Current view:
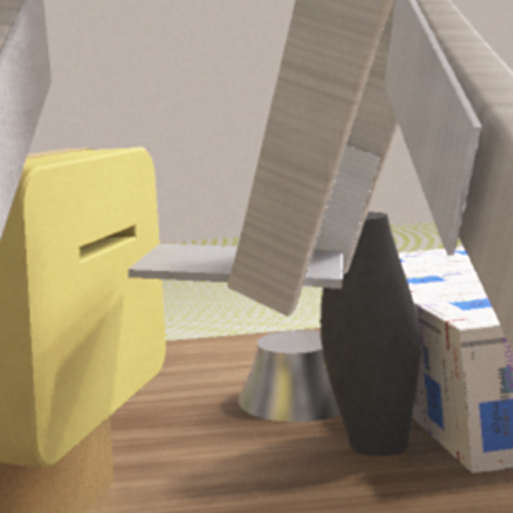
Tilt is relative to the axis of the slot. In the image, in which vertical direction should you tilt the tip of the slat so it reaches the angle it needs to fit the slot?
Down
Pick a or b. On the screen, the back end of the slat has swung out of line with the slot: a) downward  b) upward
a
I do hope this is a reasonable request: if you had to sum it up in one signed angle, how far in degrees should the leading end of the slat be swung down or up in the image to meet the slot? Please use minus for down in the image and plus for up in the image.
-2.5°
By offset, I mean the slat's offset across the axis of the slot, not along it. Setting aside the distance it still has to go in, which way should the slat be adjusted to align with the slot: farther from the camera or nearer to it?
Farther
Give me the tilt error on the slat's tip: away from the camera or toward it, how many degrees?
Toward the camera, 9.6°
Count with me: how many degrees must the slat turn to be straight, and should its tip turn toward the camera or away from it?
9.6 degrees, away from the camera.
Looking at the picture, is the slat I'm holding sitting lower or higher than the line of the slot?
lower
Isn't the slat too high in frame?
No
